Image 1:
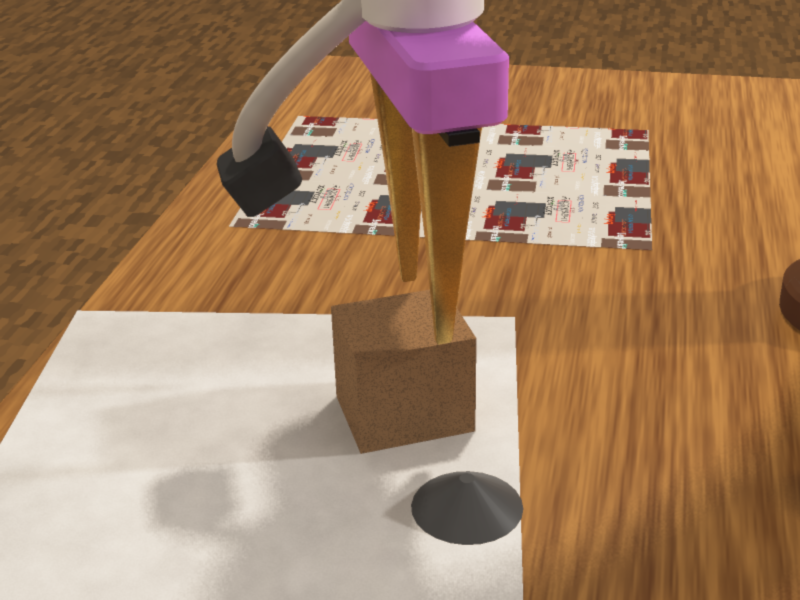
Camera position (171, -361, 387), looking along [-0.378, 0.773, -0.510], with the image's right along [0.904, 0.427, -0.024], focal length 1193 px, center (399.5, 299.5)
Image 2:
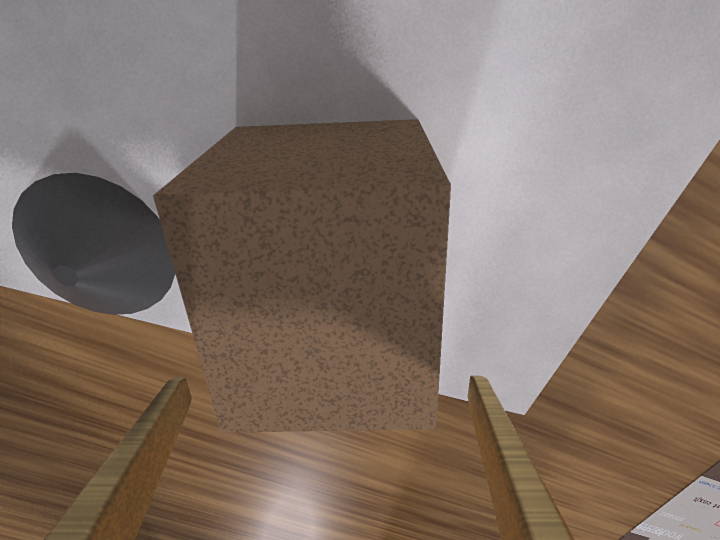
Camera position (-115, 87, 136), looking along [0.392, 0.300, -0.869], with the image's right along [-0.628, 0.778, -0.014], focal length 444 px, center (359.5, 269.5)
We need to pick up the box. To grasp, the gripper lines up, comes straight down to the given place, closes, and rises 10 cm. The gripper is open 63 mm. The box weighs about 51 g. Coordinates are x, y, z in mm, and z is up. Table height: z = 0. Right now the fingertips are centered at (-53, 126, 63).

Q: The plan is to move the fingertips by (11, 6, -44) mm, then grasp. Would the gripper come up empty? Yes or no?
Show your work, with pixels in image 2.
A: Open fingertips: (235, 317) and (429, 314)
Their height above the table: 19 mm
Way in: clear.
The fingers overlap it by 40 mm from their tips.
Width at the pads: 54 mm
Once gripped, the pads press on it head-on.
Weight: about 51 g
Center of mass: (327, 264), 25 mm horizontally from the middle of where it's gripped
The pads can hold that.
Answer: No
